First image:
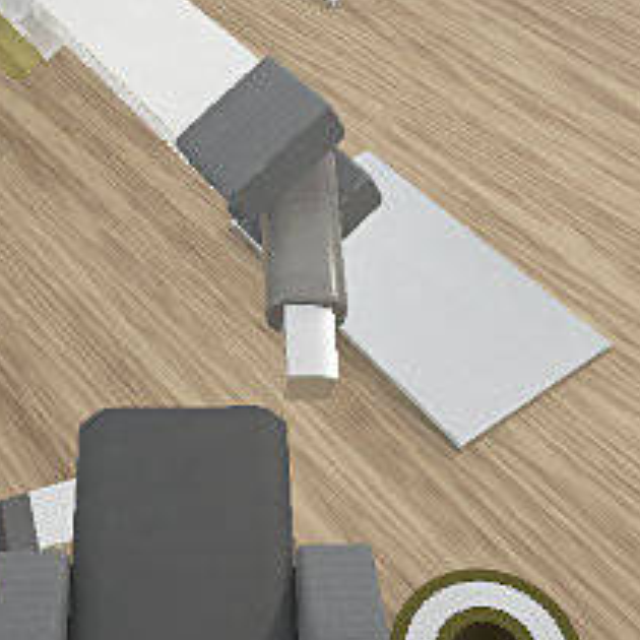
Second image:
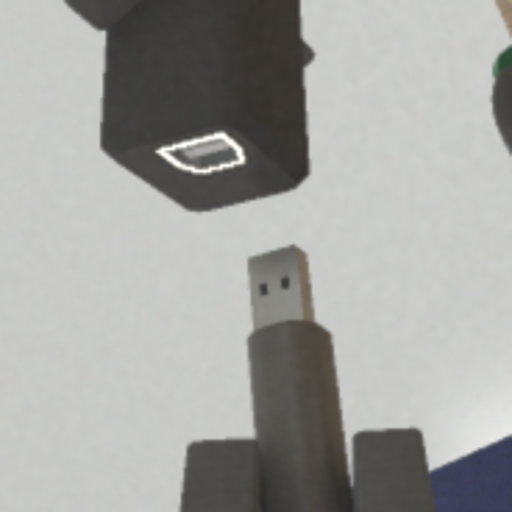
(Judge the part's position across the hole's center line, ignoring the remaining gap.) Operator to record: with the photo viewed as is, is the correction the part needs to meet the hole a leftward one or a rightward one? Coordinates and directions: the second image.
Leftward
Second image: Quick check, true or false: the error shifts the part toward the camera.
False
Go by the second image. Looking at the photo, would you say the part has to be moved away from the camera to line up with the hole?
No
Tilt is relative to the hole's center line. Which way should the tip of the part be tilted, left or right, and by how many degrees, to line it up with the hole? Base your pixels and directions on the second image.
Right, 3 degrees
